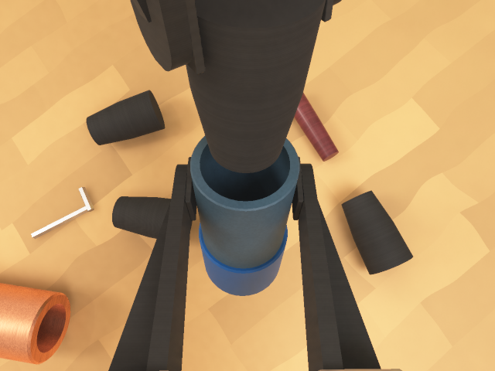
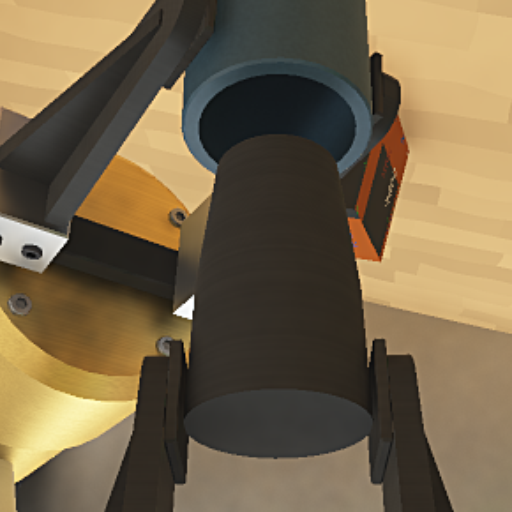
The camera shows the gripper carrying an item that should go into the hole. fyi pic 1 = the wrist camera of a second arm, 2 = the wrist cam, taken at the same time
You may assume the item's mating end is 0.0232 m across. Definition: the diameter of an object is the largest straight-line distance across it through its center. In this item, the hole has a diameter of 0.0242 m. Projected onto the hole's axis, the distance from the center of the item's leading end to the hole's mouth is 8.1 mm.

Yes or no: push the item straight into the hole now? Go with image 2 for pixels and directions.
Yes. It's lined up and straight, so push it straight in.
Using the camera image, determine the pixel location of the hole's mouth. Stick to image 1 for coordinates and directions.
[245, 162]
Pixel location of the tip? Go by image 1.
[245, 143]
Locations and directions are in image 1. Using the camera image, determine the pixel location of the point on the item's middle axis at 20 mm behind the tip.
[247, 80]
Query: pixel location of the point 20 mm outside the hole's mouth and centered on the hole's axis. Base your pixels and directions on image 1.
[246, 109]
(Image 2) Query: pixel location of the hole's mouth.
[277, 132]
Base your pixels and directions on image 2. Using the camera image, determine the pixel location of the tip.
[277, 175]
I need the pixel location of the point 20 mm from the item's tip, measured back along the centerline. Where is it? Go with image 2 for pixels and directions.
[277, 291]
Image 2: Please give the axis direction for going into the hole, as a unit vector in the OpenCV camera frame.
[0.00, -0.91, 0.41]
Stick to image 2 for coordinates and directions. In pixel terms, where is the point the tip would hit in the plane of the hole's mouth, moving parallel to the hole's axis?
[277, 132]
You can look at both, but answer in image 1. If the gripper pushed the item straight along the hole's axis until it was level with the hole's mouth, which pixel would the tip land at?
[245, 162]
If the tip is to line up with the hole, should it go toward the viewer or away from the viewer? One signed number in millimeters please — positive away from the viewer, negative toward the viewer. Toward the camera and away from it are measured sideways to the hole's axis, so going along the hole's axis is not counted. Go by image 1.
0.0
